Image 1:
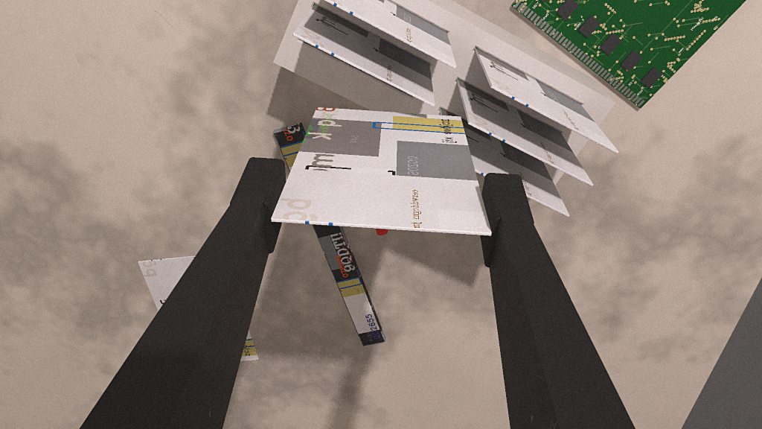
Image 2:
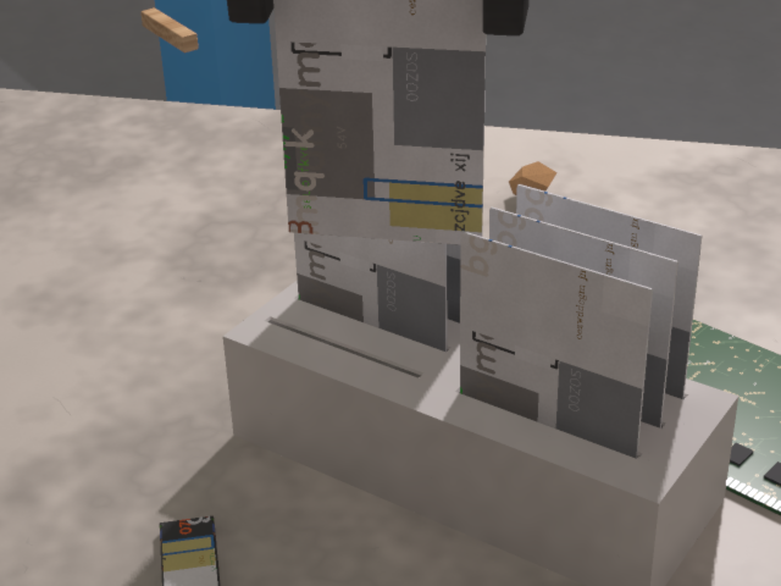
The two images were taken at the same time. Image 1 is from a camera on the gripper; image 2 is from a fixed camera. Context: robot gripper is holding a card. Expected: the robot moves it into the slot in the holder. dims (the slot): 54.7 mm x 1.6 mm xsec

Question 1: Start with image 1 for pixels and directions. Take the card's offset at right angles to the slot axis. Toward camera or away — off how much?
3 mm away from the camera.

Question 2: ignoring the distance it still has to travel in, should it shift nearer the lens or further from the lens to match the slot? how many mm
nearer the lens, 3 mm

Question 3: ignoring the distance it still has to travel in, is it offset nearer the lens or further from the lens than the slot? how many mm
further from the lens, 3 mm

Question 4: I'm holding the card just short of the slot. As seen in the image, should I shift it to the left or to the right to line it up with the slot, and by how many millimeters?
To the left, 15 mm

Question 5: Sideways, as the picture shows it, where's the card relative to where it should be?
Too far right

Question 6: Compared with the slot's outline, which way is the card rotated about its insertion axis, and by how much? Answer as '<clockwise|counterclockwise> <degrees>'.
counterclockwise 23.4

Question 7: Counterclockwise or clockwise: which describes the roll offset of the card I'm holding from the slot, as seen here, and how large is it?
Counterclockwise, 23.4°.
